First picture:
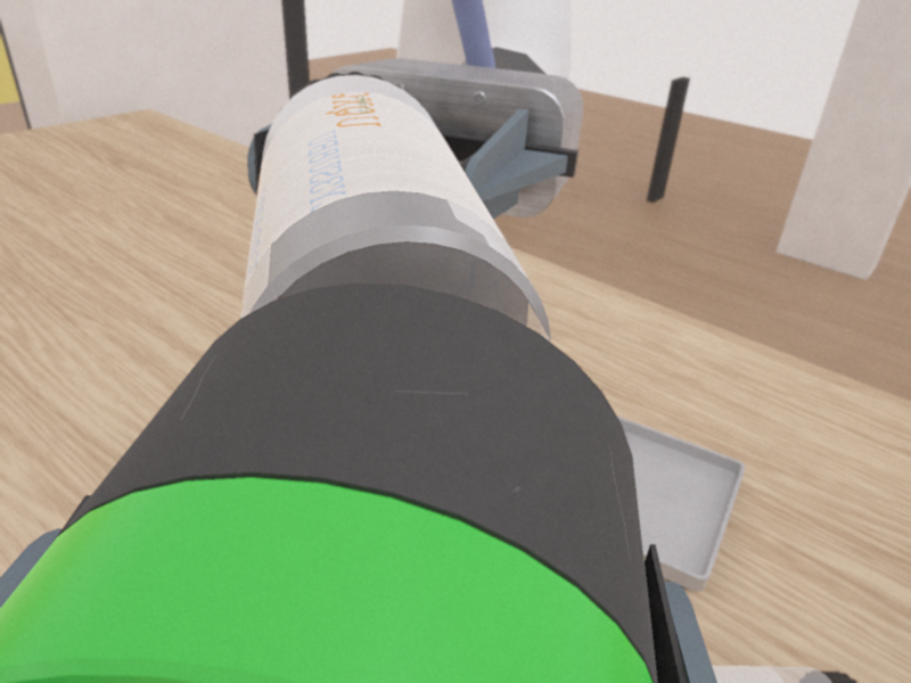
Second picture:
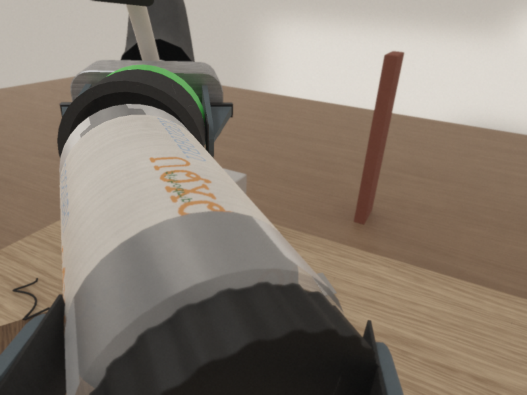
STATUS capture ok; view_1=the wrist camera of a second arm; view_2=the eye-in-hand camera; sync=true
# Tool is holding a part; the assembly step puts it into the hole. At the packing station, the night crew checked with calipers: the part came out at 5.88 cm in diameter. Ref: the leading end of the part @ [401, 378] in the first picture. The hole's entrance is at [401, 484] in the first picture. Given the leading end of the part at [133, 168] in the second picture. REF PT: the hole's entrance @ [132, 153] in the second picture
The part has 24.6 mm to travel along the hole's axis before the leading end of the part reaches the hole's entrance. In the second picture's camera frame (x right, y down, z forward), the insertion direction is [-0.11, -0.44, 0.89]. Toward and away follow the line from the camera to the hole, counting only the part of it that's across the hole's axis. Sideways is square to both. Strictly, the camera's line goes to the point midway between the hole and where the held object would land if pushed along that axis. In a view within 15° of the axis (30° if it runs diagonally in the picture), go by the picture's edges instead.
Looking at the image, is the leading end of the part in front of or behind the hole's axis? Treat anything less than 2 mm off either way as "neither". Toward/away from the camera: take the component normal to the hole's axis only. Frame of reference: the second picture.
in front
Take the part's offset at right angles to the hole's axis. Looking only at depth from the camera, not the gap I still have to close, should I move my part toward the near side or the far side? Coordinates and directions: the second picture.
Toward the far side.
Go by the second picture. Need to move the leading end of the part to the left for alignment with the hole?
yes
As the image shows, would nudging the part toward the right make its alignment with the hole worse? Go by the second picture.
Yes
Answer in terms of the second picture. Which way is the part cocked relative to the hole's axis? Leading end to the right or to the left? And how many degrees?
left, 17 degrees
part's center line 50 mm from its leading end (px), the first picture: [375, 260]
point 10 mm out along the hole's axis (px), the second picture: [128, 160]
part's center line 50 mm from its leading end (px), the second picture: [157, 224]
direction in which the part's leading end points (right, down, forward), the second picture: [-0.42, -0.44, 0.79]
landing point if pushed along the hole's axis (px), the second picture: [143, 150]
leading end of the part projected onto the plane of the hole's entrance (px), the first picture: [368, 472]
